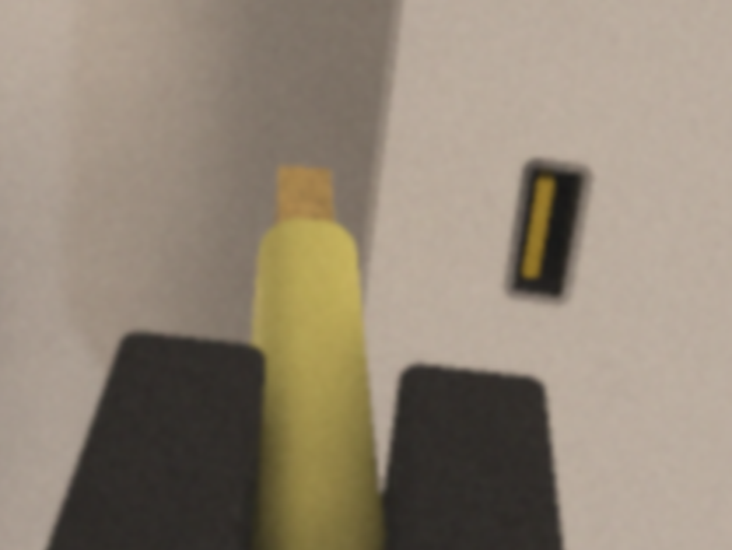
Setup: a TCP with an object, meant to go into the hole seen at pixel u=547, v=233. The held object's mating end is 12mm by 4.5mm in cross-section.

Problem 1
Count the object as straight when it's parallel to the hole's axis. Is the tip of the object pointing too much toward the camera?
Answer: Yes
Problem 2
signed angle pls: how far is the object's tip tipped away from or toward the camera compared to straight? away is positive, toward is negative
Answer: -10°
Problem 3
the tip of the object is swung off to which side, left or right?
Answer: left
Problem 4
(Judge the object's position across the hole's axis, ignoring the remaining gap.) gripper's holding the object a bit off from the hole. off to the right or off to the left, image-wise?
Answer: to the left
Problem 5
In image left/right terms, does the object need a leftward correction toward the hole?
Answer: No
